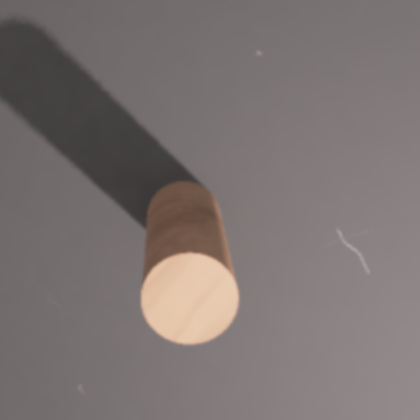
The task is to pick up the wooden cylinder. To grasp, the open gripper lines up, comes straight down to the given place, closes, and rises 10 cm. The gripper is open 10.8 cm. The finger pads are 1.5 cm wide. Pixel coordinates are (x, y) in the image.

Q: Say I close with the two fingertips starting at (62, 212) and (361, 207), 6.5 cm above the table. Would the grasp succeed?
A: No.
